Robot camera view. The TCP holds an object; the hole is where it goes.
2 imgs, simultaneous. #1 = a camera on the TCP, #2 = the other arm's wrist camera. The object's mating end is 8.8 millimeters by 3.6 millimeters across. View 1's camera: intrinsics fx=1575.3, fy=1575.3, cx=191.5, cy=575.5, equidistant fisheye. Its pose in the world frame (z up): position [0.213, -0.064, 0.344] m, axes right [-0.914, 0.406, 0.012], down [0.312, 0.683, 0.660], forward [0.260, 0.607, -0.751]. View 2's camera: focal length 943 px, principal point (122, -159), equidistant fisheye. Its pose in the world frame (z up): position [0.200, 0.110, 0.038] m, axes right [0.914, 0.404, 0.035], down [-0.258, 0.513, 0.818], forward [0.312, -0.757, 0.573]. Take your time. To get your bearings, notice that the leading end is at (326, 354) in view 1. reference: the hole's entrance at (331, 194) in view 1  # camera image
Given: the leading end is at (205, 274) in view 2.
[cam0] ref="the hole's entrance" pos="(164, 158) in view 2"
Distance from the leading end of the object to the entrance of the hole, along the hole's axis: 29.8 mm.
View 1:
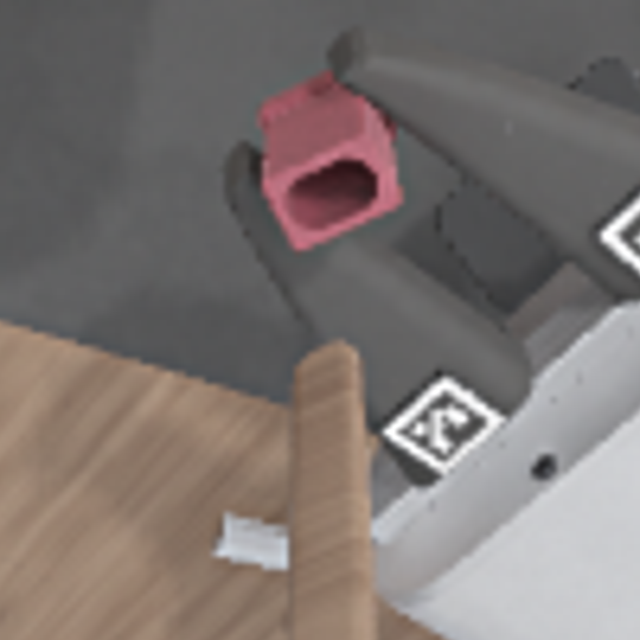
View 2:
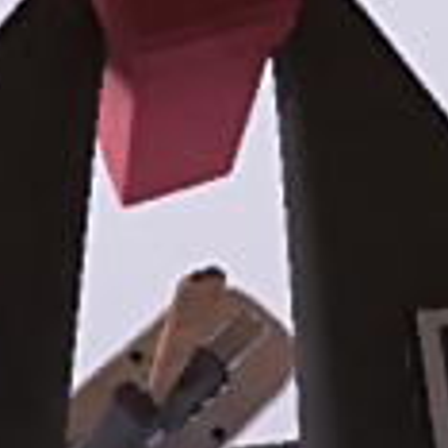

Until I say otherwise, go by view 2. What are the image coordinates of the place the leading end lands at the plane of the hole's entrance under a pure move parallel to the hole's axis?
(230, 206)

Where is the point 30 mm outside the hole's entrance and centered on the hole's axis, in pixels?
(149, 233)

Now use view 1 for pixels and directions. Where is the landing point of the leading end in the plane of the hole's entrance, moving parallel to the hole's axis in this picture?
(324, 273)

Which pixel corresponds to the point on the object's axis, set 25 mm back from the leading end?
(327, 443)

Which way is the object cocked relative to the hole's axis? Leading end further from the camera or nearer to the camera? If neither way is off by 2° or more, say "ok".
ok

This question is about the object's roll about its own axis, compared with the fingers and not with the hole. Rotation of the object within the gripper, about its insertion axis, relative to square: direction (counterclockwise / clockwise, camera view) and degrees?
counterclockwise, 26°

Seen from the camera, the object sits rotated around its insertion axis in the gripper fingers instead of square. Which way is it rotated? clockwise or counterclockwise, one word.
counterclockwise

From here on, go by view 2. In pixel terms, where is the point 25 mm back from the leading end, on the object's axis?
(189, 315)

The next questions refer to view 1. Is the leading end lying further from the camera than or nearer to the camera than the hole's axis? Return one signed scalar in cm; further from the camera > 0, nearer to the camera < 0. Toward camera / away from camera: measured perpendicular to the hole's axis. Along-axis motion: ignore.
1.17

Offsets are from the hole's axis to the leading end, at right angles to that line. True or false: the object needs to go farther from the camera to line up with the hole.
False

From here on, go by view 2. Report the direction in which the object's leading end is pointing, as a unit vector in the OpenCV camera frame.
[0.04, -0.70, -0.71]
